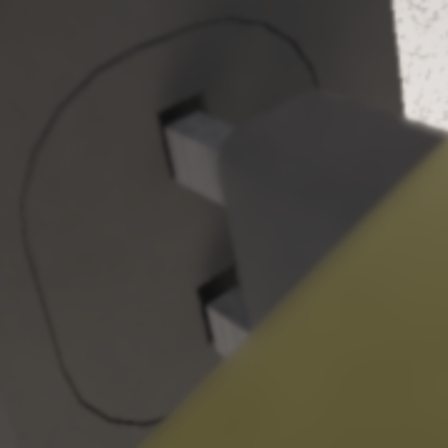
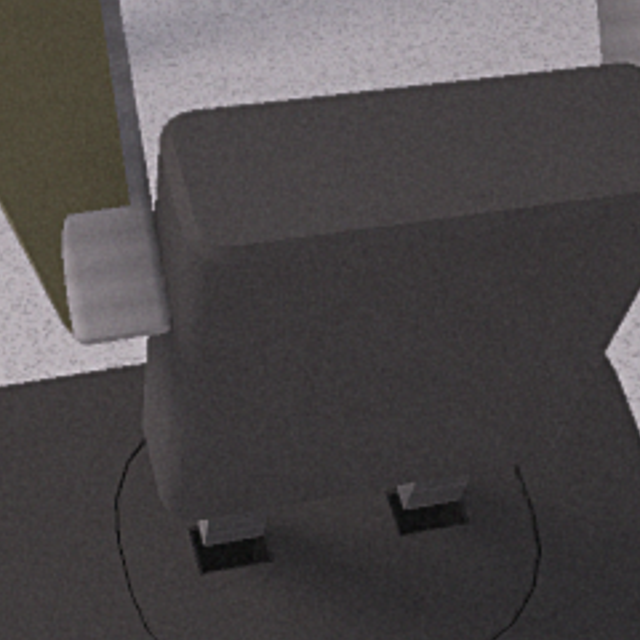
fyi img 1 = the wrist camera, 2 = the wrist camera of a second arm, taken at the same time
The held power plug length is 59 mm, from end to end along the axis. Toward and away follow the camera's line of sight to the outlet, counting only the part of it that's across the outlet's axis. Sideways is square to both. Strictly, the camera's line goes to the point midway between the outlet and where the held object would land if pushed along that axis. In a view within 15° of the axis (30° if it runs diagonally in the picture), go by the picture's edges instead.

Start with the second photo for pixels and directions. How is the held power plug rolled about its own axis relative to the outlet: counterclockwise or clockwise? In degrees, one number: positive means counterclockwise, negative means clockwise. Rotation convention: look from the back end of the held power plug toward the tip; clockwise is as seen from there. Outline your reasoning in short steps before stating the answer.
Across its tip, its midline runs from (199, 531) to (452, 485)
Matched to the outlet, that would run from (199, 531) to (452, 485)
So it's rolled about 0°
Answer: 0
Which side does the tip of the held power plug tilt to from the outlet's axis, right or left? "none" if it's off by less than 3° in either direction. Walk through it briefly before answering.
Tip at (328, 508)
50 mm back along its center line: (415, 227)
If it were straight, that would be at (398, 215)
The difference has a component of 19.2 px right
At about 12.77 px/mm, that's 19.2 / 12.77 = 1.5 mm
Its back end leans asin(1.5 / 50) = 2° that way, so its tip points left
Answer: none
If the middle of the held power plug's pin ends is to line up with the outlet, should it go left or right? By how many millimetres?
0.6 mm right
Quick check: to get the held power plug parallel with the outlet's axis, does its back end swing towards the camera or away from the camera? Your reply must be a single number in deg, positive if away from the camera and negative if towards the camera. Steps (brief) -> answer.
If it were straight, the held power plug would be seen about 28° from end-on
It's seen about 27° from end-on
Its back end leans 28 - 27 = 1° towards the camera, so its tip points away from the camera
Answer: +1
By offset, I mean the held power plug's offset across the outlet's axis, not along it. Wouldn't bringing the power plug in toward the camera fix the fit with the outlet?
Yes
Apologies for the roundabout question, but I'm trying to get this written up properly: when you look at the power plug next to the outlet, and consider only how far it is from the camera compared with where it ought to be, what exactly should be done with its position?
Move it closer to the camera
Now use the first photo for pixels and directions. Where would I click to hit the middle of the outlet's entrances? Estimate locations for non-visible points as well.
(206, 222)
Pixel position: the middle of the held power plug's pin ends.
(205, 234)
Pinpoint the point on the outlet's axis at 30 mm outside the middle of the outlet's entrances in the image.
(394, 341)
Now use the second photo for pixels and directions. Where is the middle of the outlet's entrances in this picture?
(330, 525)
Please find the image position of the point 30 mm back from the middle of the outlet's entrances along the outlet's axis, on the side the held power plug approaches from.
(367, 376)
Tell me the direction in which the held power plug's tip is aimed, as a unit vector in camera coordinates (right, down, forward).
[-0.16, 0.39, 0.91]
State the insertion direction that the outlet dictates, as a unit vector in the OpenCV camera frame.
[-0.14, 0.41, 0.90]
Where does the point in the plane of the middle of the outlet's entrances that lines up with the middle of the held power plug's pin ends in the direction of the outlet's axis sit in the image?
(327, 515)
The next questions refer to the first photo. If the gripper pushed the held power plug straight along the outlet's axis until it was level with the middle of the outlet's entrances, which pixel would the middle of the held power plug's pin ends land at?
(197, 229)
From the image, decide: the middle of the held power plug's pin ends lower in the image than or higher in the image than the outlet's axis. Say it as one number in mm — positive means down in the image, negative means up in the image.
+1.1
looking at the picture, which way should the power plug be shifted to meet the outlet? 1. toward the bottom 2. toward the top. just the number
2
